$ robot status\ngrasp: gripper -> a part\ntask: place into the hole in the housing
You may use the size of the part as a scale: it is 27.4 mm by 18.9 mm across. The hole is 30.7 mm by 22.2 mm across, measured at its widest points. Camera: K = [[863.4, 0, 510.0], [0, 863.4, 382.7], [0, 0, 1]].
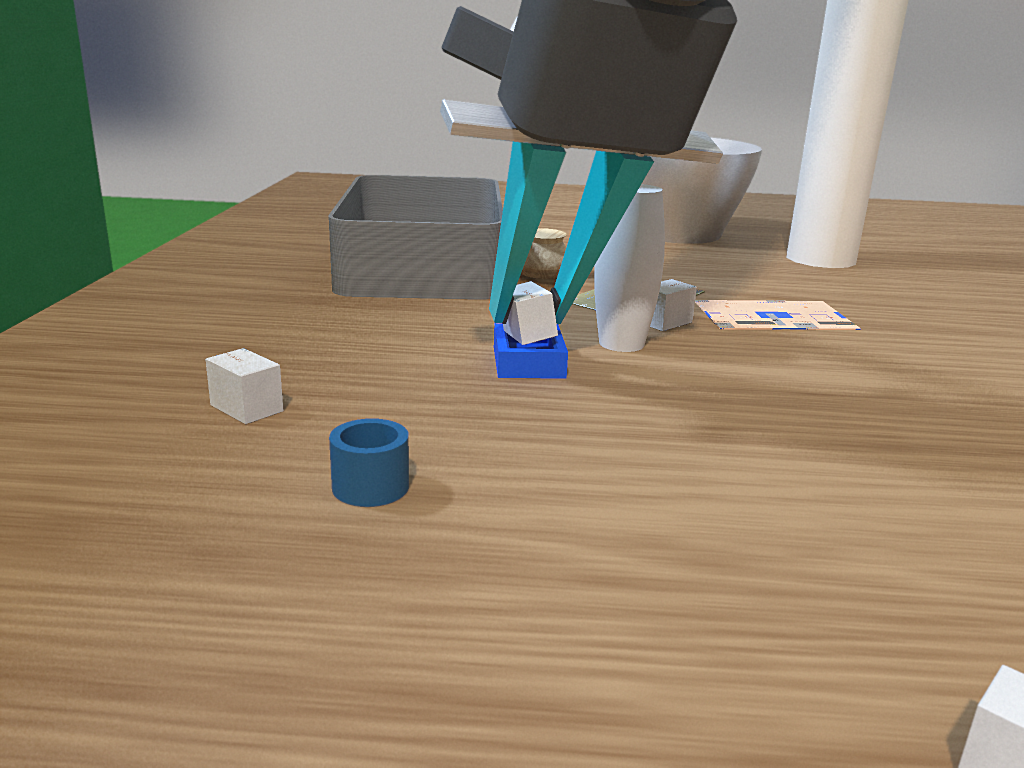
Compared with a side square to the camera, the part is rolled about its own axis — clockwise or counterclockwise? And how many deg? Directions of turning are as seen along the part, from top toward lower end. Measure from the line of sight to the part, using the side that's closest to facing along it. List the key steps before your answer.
Across its lower end, its midline runs from [513, 338] to [546, 329]
Square to the camera, that would run from [512, 336] to [548, 331]
So it's rolled about 18° counterclockwise
Answer: counterclockwise, 18 degrees
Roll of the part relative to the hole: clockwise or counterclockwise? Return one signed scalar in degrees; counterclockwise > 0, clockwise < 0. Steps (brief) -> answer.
Across its lower end, its midline runs from [513, 338] to [546, 329]
Matched to the hole, that would run from [512, 336] to [548, 330]
So it's rolled about 16° counterclockwise
Answer: 16
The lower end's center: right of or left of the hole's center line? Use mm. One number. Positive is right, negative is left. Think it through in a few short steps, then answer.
Lower end at [530, 333], hole at [529, 337]
Gap along the axis ≈ 2.6 mm
Pushed straight in, it lands at [530, 338]
Its miss has a component of 0.5 px right
Scale that way ≈ 1.98 px/mm
Offset = 0.5 / 1.98 = 0.3 mm
Answer: 0.3
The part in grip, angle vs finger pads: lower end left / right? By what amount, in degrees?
right, 16 degrees
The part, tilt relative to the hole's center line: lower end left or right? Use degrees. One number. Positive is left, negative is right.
-11
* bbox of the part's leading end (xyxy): [505, 322, 556, 345]
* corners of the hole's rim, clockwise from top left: [506, 326], [548, 327], [554, 348], [509, 347]
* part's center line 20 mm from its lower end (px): [524, 295]
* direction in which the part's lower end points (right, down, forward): [0.15, 0.91, 0.37]
